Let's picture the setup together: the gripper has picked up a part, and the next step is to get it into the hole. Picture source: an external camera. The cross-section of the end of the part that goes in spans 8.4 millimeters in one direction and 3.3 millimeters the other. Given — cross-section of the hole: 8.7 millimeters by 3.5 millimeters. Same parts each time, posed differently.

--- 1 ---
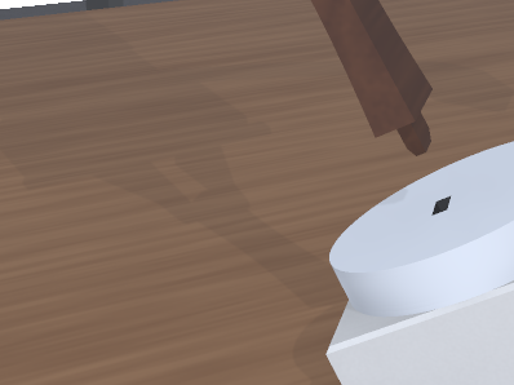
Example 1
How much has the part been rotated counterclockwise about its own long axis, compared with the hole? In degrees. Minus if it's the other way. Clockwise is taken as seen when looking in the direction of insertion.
-6
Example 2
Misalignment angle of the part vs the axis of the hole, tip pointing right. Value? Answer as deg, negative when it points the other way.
2
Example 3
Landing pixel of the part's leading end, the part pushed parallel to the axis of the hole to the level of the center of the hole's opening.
[449, 202]
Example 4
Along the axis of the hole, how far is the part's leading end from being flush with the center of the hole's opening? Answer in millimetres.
13 mm

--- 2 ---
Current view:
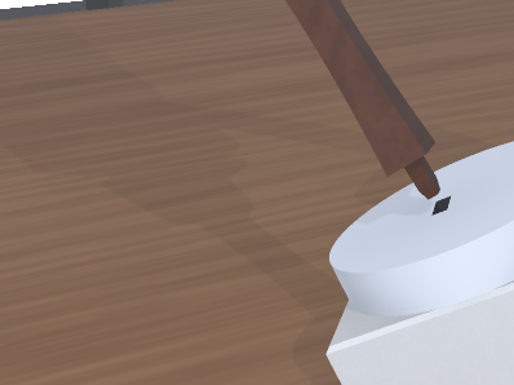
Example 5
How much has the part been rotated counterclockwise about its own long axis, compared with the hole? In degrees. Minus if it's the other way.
5
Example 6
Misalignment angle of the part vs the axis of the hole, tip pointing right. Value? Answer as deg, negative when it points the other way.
6
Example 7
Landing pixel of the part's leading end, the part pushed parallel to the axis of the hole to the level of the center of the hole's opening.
[441, 210]
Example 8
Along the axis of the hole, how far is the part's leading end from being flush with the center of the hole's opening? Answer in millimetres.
4 mm

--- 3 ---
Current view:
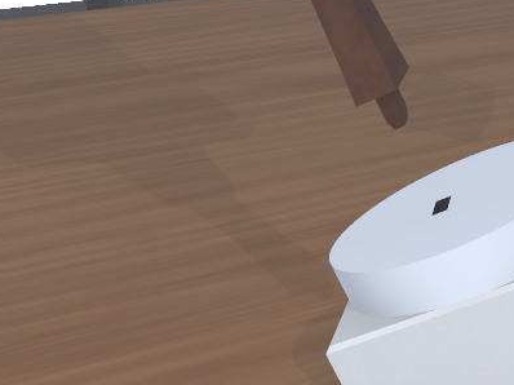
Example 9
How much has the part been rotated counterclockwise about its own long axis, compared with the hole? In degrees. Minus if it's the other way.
0
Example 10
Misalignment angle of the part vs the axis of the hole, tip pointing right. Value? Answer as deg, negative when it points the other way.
0
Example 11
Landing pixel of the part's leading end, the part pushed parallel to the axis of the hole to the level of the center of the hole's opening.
[441, 205]
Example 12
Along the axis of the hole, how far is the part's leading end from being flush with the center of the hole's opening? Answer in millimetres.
20 mm

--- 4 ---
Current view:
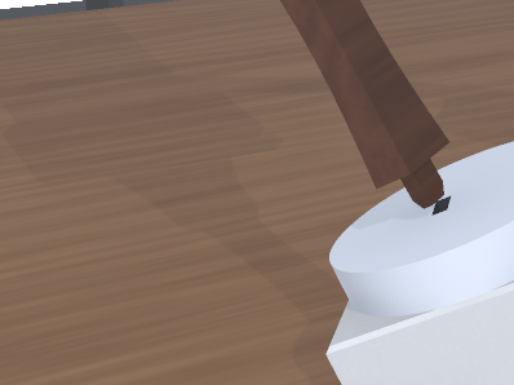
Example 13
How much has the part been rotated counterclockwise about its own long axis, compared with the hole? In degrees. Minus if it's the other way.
-18
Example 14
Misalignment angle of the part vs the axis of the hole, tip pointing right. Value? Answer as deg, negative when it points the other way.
3
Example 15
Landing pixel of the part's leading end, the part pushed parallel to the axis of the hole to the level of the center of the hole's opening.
[439, 212]
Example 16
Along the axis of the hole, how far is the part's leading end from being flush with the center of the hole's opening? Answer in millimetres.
2 mm

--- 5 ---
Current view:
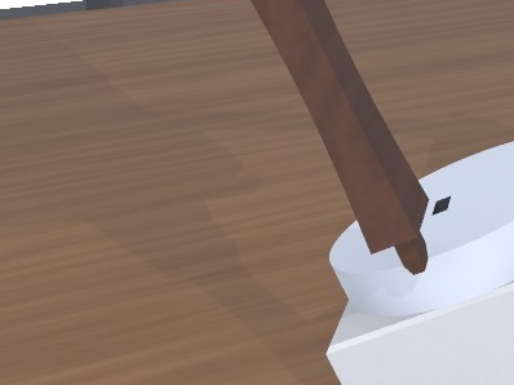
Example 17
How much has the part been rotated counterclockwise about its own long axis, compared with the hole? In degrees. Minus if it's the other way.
0
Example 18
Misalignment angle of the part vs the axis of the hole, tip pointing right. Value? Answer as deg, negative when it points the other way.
0
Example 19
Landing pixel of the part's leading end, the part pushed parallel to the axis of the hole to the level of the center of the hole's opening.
[421, 267]
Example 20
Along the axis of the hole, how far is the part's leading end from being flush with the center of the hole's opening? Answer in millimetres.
0 mm

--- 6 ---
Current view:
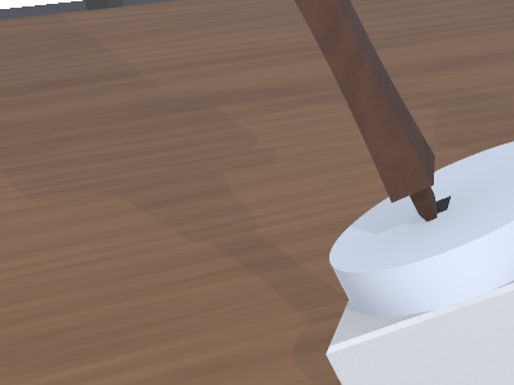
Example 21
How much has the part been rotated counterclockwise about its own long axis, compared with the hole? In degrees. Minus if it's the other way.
5
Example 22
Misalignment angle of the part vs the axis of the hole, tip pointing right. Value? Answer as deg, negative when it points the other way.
1
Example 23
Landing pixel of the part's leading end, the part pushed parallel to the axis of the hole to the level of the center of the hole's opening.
[432, 216]
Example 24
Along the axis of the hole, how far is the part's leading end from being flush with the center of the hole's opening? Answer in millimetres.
0 mm

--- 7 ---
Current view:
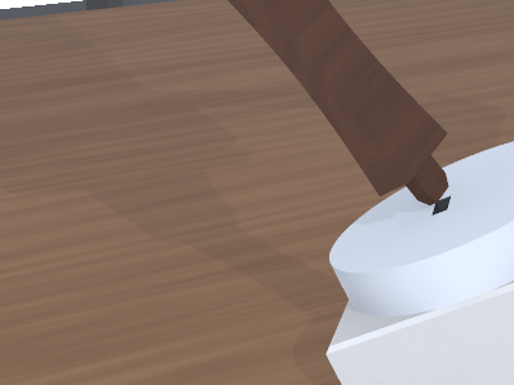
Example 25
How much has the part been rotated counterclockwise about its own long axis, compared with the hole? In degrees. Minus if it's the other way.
-26
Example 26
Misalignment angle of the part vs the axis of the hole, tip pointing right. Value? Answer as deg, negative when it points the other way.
12
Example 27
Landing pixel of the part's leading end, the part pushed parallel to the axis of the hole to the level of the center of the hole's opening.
[442, 202]
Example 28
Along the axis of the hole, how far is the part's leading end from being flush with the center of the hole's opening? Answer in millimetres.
1 mm

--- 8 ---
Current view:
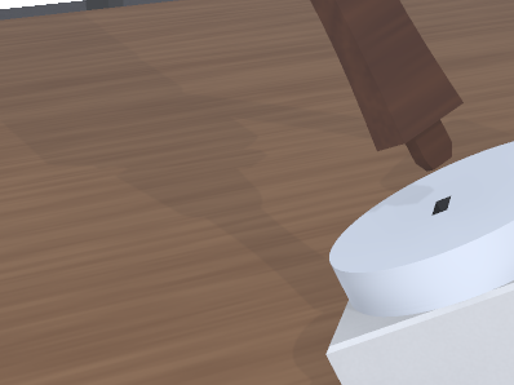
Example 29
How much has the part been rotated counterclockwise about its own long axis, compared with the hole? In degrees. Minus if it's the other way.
-36
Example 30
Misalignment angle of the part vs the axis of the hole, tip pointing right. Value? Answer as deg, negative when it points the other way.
1
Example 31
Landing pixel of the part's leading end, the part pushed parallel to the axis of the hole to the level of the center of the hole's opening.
[457, 201]
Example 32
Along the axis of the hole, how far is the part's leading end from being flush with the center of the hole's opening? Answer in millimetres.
9 mm
